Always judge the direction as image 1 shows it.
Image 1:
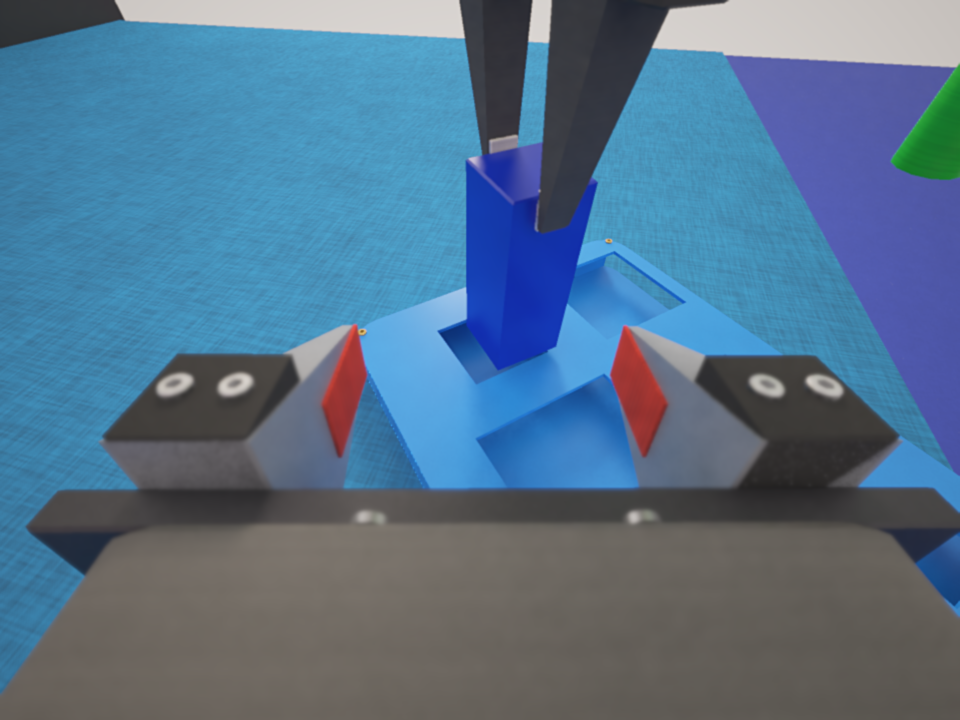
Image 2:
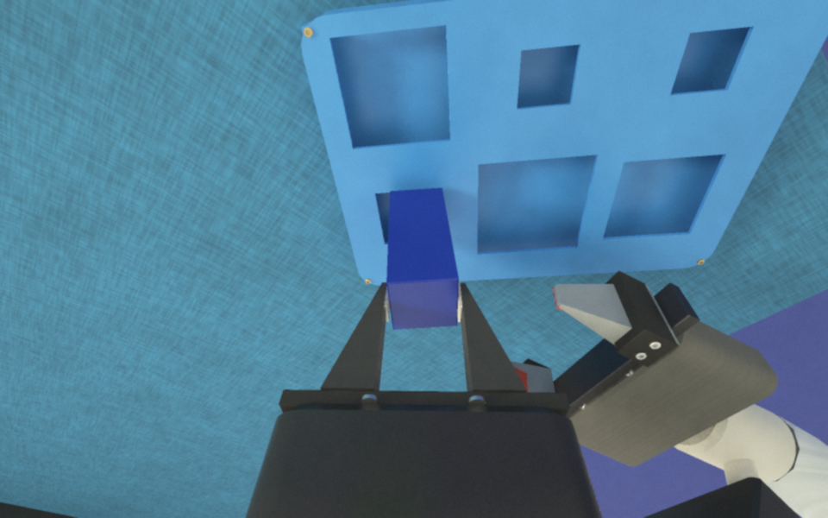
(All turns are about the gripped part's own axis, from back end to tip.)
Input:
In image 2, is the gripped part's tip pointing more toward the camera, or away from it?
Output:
Away

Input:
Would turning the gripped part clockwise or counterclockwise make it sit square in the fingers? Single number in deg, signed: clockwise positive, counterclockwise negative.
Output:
2
